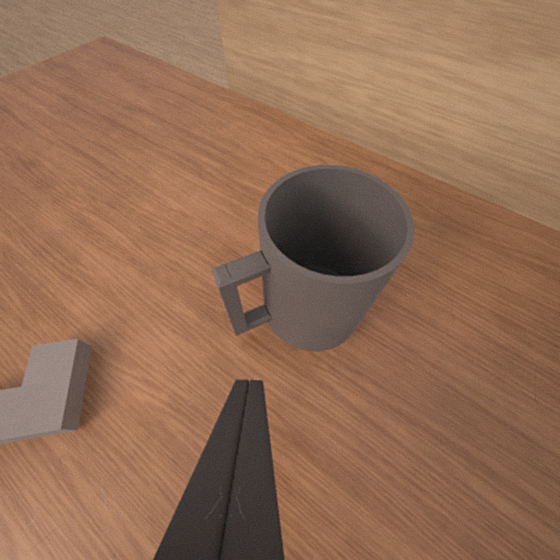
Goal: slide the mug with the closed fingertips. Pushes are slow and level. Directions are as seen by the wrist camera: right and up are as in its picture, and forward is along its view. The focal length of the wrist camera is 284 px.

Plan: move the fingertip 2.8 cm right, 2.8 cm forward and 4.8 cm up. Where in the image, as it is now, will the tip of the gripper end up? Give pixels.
(301, 287)

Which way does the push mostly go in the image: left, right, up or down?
up

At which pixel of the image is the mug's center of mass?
(311, 279)

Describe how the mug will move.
It slides along with almost no turn.

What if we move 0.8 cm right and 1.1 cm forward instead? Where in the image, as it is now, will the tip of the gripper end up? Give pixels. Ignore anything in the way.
(265, 377)

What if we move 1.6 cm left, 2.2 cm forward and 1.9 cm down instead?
(225, 403)

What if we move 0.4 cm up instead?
(249, 376)

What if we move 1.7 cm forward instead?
(252, 373)
